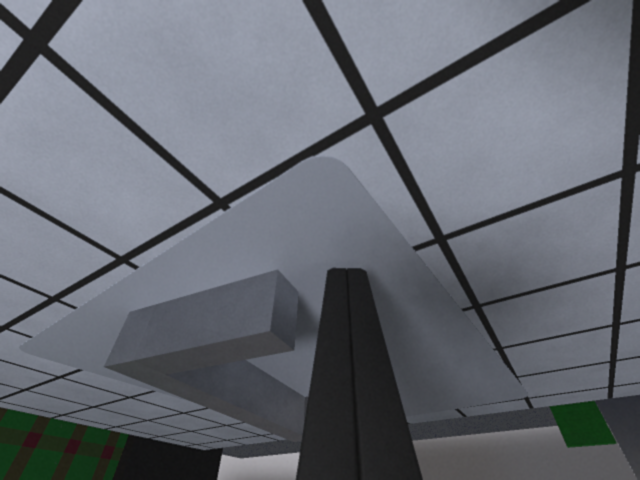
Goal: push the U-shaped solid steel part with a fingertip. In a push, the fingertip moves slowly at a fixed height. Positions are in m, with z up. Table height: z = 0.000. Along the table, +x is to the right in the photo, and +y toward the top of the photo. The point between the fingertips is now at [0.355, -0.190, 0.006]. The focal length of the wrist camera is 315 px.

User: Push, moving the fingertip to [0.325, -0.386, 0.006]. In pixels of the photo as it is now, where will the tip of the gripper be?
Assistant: [296, 413]

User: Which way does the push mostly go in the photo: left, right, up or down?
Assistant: down

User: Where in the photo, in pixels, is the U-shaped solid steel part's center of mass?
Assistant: [267, 386]

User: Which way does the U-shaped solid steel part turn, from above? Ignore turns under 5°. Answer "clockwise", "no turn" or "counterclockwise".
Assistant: clockwise
